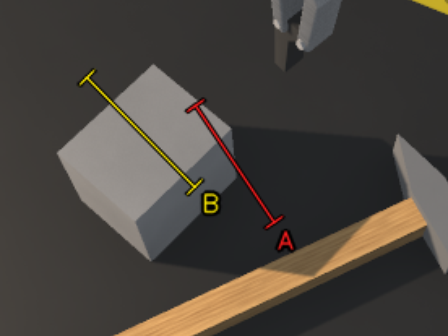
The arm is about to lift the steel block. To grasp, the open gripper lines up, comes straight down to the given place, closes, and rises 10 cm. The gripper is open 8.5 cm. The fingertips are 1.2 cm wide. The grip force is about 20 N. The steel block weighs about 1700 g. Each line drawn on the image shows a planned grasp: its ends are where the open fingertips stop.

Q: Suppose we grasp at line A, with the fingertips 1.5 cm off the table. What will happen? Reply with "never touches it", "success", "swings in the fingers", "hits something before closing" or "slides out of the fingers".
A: slides out of the fingers
